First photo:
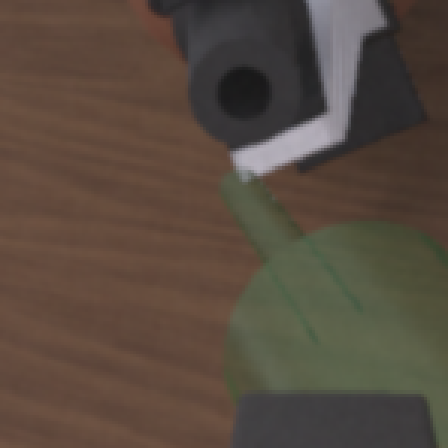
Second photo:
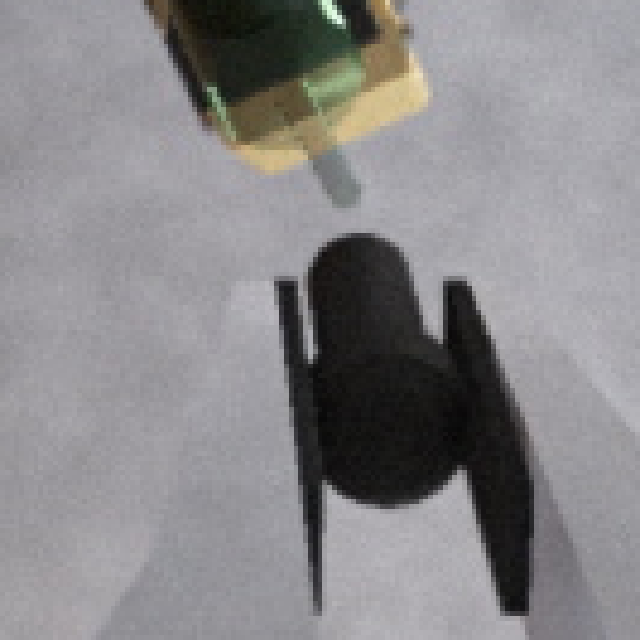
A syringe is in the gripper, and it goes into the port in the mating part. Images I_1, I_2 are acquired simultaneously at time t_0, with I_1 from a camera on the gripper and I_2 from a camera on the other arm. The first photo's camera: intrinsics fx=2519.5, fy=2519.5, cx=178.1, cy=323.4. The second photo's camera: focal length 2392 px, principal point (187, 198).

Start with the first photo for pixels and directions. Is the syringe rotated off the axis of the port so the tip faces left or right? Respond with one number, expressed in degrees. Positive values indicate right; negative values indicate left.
-14

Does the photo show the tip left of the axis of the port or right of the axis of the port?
Left

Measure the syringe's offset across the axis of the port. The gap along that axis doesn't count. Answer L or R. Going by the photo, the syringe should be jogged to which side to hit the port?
R

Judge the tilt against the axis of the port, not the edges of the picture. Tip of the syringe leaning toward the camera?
Yes

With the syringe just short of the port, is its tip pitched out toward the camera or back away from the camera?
Out toward the camera

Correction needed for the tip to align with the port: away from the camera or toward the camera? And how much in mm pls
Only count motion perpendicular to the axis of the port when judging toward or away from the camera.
0.4 mm away

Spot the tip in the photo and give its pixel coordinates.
(239, 187)

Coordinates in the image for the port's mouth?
(244, 93)

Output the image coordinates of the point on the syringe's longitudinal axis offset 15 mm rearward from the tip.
(304, 277)

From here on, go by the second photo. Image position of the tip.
(346, 196)

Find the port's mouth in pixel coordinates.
(358, 283)

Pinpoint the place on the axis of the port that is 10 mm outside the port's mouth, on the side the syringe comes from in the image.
(351, 244)

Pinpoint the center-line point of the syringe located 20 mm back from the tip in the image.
(296, 101)

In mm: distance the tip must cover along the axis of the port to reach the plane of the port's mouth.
25.6 mm

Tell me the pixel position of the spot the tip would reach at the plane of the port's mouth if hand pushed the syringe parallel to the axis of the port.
(366, 290)

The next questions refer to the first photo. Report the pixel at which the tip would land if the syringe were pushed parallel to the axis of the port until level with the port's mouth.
(233, 89)
